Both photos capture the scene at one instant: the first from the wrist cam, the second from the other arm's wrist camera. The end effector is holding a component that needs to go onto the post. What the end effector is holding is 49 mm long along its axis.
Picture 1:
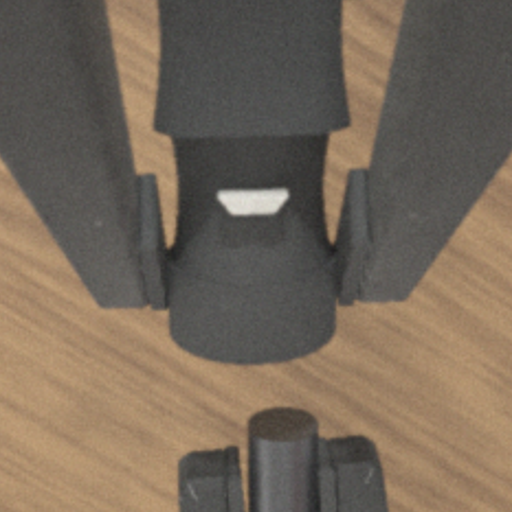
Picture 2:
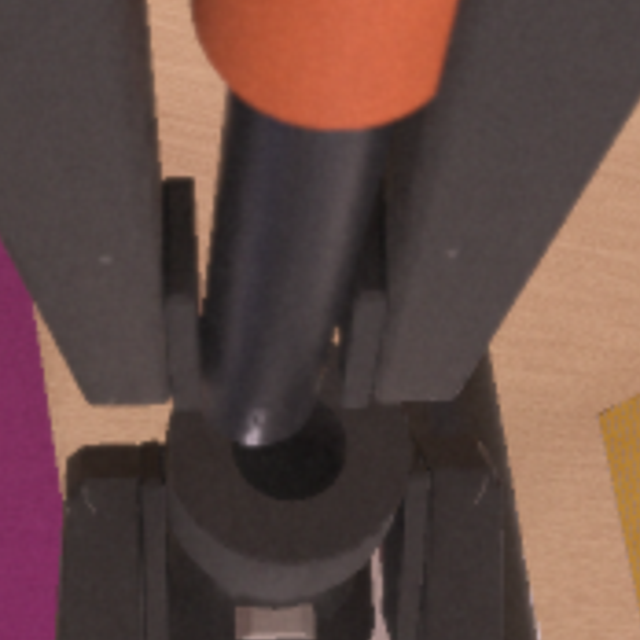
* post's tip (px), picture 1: (282, 424)
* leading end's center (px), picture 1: (252, 329)
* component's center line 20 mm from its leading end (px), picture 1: (250, 174)
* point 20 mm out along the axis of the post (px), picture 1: (283, 284)
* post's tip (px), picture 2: (256, 386)
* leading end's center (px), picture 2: (289, 446)
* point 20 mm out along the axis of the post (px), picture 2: (238, 473)
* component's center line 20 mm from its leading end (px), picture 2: (270, 519)
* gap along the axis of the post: 13.9 mm
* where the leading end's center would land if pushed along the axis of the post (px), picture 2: (306, 382)
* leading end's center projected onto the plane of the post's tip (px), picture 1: (253, 424)
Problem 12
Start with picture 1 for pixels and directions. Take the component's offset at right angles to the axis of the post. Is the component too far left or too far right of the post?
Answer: left
